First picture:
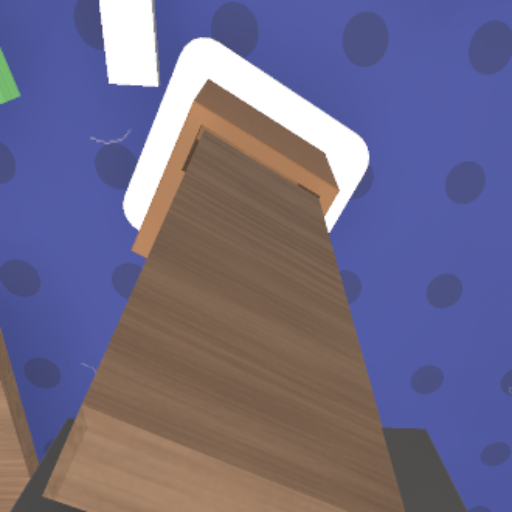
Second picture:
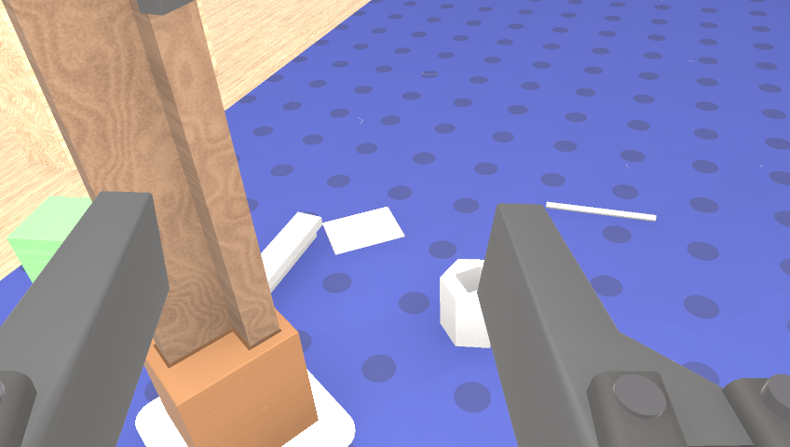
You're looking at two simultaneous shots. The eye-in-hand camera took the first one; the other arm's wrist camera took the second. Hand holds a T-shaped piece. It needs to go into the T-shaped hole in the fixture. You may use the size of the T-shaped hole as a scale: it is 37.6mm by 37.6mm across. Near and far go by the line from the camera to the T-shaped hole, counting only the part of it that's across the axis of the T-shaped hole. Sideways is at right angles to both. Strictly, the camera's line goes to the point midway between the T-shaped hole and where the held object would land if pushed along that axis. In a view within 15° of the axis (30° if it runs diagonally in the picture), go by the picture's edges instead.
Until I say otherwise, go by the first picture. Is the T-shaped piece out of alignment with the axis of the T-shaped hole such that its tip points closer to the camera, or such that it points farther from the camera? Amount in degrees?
0 degrees

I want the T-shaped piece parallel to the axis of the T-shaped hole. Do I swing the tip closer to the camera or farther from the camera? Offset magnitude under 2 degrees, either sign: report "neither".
neither

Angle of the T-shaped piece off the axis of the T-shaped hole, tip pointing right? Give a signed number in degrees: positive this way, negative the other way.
0

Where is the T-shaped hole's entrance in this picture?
[233, 221]

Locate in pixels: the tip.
[235, 221]

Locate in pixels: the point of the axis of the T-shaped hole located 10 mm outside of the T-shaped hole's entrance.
[232, 231]

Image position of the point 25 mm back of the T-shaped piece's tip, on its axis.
[231, 250]

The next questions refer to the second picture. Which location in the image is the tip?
[211, 328]

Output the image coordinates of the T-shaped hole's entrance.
[210, 328]

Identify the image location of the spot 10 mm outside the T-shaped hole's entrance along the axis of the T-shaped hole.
[203, 309]

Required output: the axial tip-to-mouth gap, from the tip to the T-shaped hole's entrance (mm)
0

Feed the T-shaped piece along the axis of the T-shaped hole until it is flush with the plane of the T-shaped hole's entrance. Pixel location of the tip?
[211, 329]

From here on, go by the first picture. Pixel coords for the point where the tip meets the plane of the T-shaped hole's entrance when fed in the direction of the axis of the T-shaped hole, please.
[235, 221]
